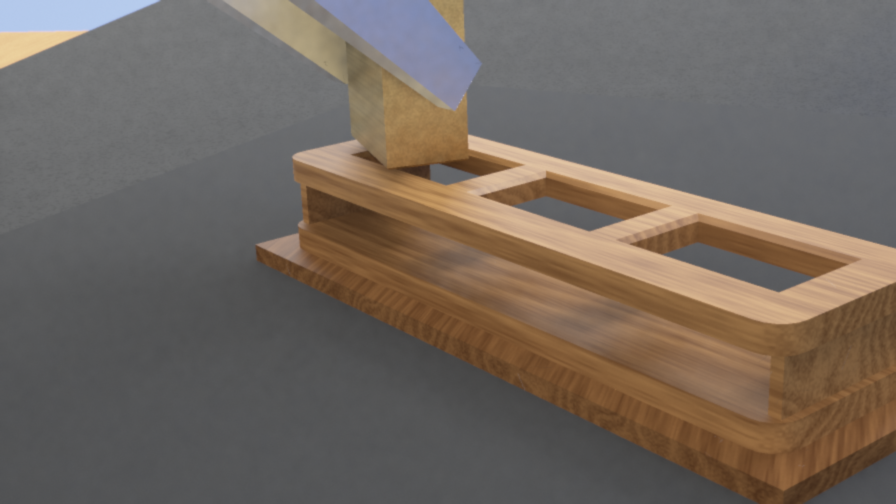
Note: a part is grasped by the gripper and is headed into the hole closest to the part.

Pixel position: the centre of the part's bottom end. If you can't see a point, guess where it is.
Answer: (407, 148)
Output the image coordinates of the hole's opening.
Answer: (435, 159)
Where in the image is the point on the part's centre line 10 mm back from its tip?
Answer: (405, 112)
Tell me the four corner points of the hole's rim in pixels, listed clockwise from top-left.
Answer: (356, 154), (425, 138), (518, 164), (447, 183)
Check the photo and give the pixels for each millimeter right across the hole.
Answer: 3.7
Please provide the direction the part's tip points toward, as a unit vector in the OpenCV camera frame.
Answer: [0.04, 0.94, 0.33]
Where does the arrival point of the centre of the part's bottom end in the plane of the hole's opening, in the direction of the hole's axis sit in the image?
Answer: (408, 154)
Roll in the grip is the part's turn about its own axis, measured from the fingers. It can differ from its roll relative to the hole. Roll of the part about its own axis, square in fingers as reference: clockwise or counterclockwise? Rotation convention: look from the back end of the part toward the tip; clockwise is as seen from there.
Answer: clockwise
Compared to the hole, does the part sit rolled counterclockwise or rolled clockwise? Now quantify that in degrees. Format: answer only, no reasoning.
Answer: 20° clockwise
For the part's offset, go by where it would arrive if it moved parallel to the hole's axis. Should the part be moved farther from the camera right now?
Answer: No
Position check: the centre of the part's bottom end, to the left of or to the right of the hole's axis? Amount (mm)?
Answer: 7.4 mm left
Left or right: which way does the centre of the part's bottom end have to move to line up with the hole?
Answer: right
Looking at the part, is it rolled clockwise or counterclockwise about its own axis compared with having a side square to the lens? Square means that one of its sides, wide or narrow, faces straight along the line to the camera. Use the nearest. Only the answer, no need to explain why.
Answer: counterclockwise
